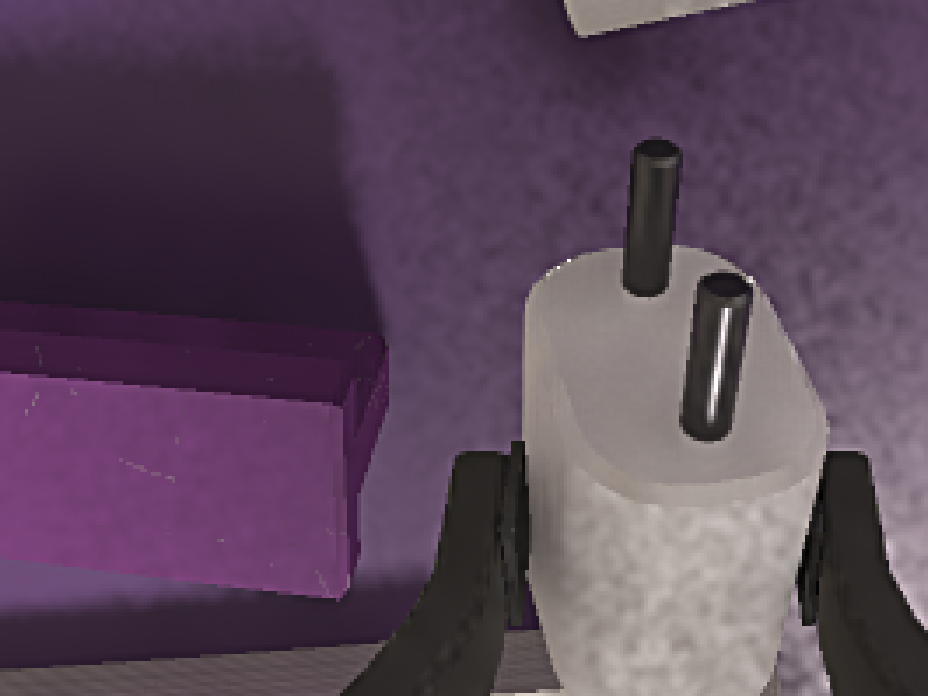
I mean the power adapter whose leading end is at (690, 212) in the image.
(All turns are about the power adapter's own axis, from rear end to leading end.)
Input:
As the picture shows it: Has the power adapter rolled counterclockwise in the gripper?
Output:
yes
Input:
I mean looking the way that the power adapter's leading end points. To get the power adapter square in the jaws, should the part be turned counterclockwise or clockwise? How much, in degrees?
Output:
16 degrees counterclockwise
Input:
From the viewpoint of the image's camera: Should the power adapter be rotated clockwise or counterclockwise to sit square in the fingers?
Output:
clockwise
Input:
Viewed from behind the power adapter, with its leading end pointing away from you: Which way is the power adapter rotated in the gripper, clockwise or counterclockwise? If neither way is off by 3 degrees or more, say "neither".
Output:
clockwise
